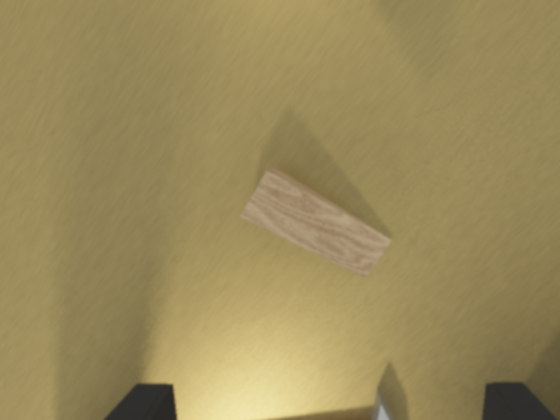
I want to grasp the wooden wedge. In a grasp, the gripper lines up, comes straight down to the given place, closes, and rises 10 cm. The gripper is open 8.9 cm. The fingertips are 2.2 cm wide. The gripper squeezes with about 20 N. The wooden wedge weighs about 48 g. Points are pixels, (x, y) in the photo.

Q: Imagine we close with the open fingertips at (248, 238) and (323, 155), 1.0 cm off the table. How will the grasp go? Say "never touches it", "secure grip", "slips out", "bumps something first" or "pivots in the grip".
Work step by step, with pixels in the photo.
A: Way in: clear.
The fingers overlap it by 2.2 cm from their tips.
Width at the pads: 4.2 cm
Once gripped, the pads press on it about 5° from head-on.
Weight: about 48 g
Center of mass: (304, 216), 2.2 cm horizontally from the middle of where it's gripped
The pads can hold that.
Answer: secure grip
